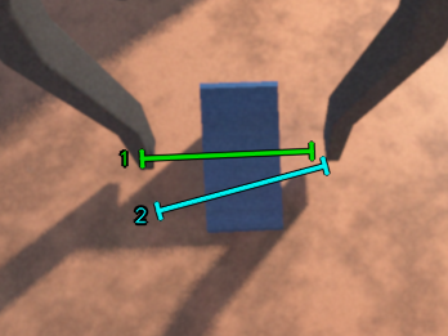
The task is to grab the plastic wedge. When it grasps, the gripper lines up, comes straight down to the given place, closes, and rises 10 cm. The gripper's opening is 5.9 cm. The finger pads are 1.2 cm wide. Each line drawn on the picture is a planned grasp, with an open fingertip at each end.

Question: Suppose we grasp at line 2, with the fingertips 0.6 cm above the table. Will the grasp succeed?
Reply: Yes
